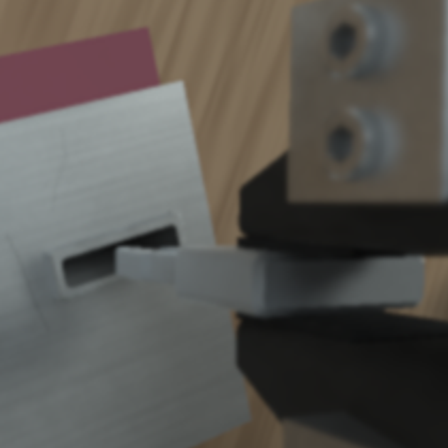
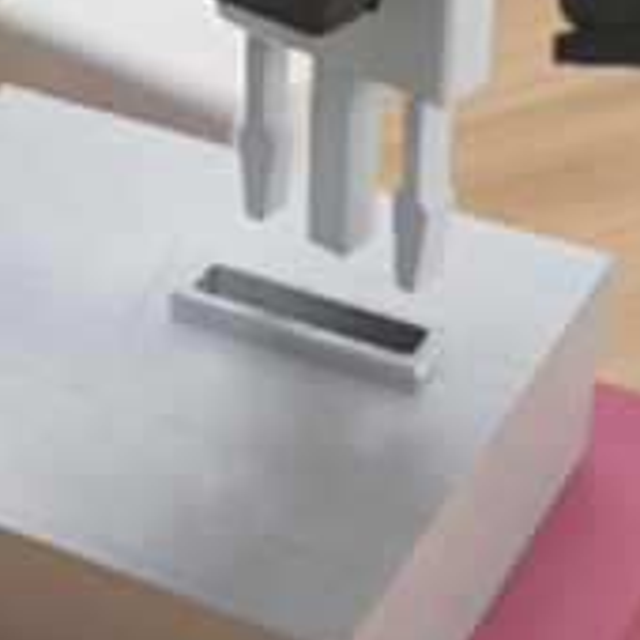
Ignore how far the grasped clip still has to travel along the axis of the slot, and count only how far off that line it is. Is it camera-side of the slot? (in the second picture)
Yes.

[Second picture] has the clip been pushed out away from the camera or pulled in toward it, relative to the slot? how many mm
pulled in toward the camera, 2.4 mm

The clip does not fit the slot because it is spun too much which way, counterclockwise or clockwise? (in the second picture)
clockwise

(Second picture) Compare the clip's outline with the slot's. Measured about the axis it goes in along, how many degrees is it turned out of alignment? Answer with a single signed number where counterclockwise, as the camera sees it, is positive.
-15 degrees

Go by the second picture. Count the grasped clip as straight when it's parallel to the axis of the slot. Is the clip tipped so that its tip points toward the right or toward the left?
Its tip points toward the right.

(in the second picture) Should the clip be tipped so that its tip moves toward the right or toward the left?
Its tip should move toward the left.

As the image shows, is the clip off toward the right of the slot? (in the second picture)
Yes

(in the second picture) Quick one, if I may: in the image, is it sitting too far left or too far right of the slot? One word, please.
right
